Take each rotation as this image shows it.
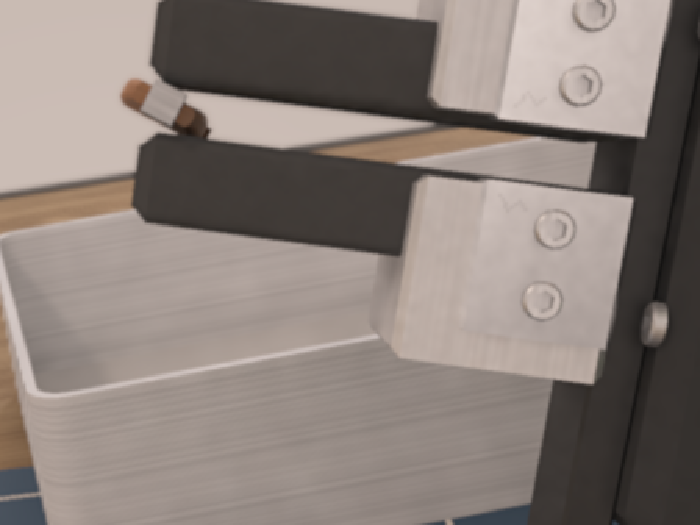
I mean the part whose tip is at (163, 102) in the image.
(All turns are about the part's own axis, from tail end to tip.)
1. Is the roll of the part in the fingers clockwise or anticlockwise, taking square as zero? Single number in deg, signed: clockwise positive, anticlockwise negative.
20
